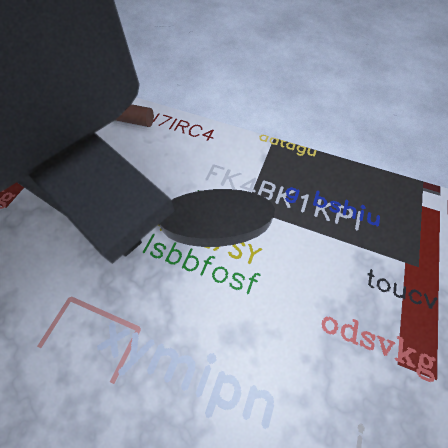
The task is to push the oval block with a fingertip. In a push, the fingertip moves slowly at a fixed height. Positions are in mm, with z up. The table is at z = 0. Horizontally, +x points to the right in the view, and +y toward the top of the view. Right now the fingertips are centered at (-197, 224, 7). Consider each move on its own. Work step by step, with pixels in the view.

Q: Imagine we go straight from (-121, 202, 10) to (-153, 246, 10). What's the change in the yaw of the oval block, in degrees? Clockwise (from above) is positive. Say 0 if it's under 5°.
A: Center of mass: (216, 217)
Path: (239, 274) to (193, 214)
Looking along the push, its line passes 13 mm left of the center of mass.
Pushing on the left turns it clockwise.
Answer: 38

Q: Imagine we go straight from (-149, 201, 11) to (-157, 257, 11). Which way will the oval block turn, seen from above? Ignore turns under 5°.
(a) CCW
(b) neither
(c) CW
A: Center of mass: (216, 217)
Path: (195, 276) to (188, 200)
Looking along the push, its line passes 19 mm left of the center of mass.
Pushing on the left turns it clockwise.
Answer: c

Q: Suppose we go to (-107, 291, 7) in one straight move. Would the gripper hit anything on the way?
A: Path of the gripper's tip: (128, 243) to (252, 166)
Height above the table: 7 mm to 7 mm
After 16 mm, a finger hits the oval block at (160, 224).
Answer: Yes
